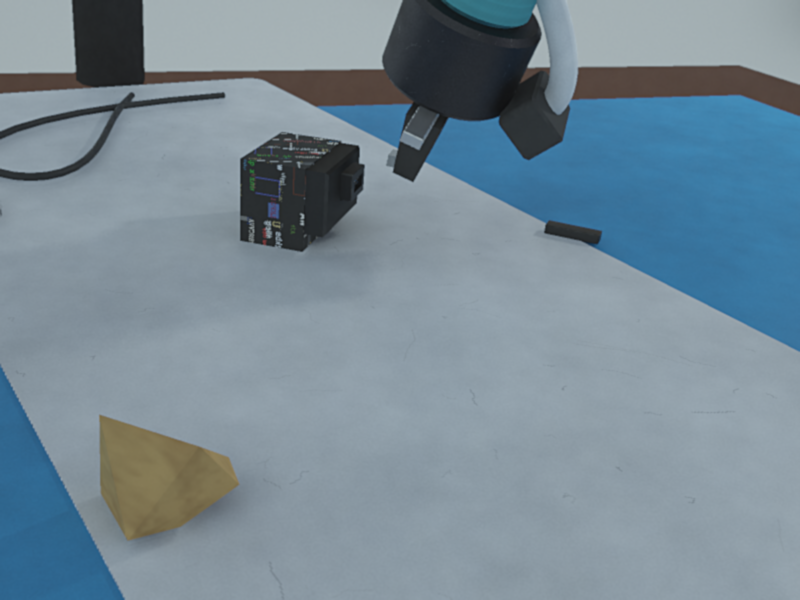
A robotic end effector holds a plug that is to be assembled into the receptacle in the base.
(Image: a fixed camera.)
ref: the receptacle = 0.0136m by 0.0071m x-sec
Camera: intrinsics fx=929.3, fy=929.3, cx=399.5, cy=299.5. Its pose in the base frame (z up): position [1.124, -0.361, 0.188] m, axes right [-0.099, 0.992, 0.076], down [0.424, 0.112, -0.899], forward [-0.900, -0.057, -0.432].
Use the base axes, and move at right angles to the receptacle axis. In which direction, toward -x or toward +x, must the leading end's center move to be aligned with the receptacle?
+x
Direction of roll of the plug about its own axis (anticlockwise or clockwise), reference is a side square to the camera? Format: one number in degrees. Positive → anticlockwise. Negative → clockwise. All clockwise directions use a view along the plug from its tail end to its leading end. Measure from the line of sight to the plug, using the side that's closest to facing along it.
17
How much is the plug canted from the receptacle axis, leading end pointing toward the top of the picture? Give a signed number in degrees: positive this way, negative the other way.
2
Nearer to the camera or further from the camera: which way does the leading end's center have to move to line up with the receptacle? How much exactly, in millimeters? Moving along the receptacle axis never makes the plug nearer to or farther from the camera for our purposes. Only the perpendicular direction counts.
Nearer, 38.0 mm
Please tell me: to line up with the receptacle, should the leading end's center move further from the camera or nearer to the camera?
Nearer
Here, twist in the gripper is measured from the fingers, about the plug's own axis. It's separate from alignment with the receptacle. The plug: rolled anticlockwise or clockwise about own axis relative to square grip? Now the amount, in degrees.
Clockwise, 12°
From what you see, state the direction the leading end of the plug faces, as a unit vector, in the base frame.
[-0.13, -0.99, 0.05]
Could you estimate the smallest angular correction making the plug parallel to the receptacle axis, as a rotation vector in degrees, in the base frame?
[3, -1, -2]
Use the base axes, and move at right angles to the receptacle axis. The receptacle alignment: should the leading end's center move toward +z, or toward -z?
-z
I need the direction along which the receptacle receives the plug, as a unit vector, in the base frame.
[-0.17, -0.99, 0.00]
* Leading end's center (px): (389, 157)
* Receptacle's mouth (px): (358, 182)
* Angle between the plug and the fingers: 75°
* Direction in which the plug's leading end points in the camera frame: [-0.97, -0.21, 0.15]
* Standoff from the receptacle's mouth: 5.0 mm
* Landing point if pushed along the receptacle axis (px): (380, 156)
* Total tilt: 4°
